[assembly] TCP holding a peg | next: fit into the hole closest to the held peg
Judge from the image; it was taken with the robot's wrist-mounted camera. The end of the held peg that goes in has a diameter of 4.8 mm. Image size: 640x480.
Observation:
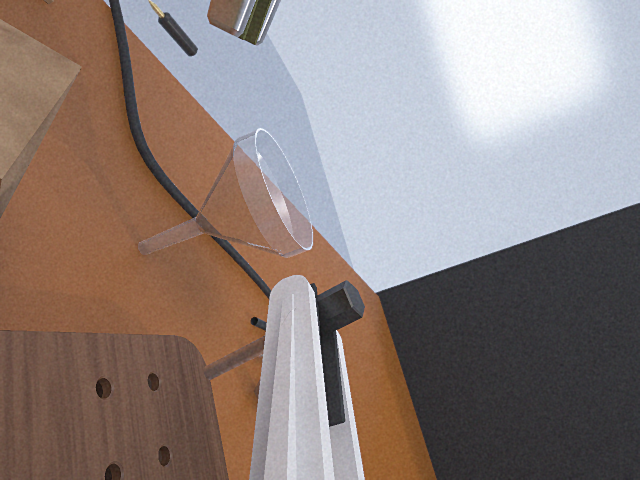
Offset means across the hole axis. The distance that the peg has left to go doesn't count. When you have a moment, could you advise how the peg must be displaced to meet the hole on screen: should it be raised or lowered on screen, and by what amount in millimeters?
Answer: Raised, 3 mm

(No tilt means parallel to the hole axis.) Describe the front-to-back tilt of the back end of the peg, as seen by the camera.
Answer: Leaning toward the camera

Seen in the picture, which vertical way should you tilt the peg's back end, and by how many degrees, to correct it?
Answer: Down, 7°

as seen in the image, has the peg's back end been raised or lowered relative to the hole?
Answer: it's been raised.

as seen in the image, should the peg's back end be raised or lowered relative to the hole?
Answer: it should be lowered.

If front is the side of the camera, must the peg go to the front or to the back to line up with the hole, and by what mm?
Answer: To the back, 4 mm.

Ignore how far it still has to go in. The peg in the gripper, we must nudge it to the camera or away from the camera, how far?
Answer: Away from the camera, 4 mm.
